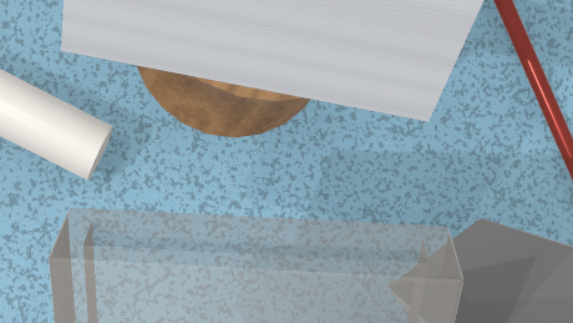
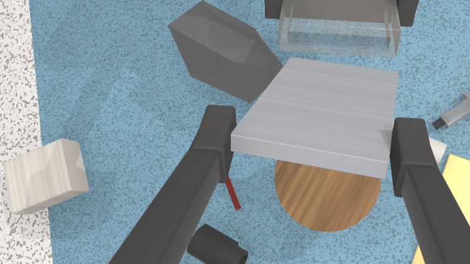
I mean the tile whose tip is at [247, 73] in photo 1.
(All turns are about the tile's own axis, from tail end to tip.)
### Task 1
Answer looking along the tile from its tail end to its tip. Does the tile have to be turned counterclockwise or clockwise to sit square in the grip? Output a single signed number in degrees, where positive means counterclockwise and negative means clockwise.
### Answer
1

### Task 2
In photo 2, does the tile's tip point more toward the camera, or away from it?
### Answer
away
